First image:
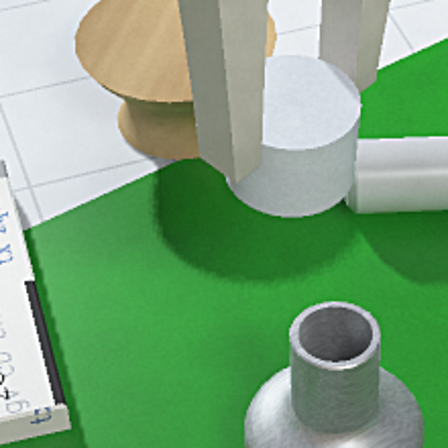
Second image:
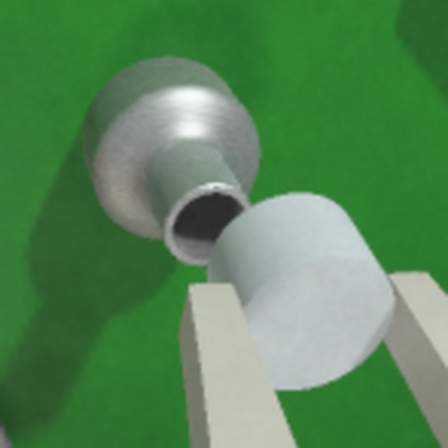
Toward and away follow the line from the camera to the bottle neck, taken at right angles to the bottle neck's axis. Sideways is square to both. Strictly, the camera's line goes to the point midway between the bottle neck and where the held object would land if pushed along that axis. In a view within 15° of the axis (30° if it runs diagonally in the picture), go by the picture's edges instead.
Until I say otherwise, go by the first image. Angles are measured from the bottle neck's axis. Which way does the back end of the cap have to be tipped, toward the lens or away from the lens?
Away from the lens
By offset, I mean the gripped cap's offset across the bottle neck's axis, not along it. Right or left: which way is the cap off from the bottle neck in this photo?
It's off to the left.
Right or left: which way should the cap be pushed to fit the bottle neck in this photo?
It should be pushed to the right.
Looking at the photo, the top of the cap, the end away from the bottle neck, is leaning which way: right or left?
right
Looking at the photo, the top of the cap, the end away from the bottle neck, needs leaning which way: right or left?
left
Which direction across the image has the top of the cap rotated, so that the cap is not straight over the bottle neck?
Right
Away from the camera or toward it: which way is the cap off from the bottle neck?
away
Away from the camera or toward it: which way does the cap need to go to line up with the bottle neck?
toward
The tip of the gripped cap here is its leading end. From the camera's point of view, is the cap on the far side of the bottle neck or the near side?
The far side
